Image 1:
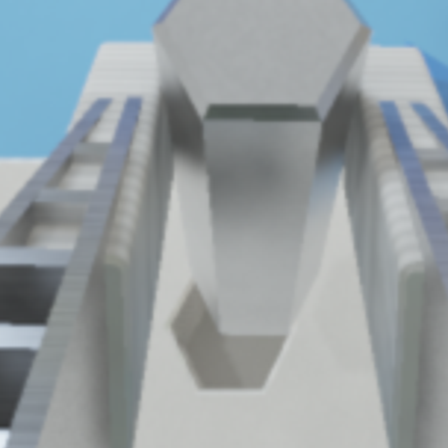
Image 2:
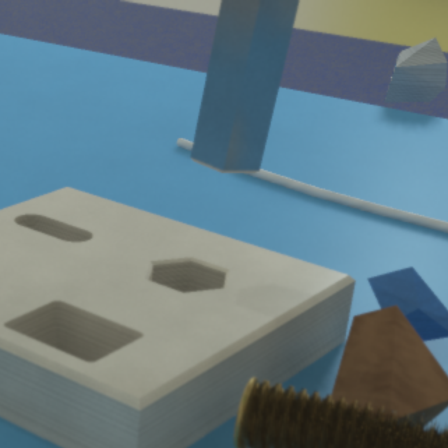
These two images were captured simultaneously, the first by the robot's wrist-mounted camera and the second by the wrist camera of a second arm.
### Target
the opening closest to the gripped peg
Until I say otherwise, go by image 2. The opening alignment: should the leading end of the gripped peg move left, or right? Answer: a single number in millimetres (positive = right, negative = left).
-8
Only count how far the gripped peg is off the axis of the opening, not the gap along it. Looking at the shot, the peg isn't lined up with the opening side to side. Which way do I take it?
Left
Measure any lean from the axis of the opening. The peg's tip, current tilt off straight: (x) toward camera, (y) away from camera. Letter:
y
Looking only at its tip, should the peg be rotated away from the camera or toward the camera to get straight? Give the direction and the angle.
Toward the camera, 3°
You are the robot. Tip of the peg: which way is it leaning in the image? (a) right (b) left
b
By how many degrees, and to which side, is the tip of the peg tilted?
6° to the left
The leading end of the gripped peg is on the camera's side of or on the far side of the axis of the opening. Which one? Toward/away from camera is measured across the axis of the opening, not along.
Camera's side
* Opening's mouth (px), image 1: [230, 325]
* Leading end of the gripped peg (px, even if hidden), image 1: [254, 274]
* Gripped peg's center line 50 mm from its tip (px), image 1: [257, 168]
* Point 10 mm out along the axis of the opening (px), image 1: [224, 314]
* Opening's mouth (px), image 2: [187, 274]
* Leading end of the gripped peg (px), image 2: [225, 161]
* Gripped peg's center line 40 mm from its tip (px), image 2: [255, 23]
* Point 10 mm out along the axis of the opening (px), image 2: [190, 244]
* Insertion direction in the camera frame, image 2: [-0.04, 0.88, 0.48]
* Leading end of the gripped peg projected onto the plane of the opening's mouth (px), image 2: [212, 282]
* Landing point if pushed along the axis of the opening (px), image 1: [271, 323]
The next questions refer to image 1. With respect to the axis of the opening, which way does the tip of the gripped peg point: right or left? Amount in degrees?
Left, 6°
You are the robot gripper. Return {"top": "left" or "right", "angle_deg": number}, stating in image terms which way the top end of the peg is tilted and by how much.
{"top": "right", "angle_deg": 6}
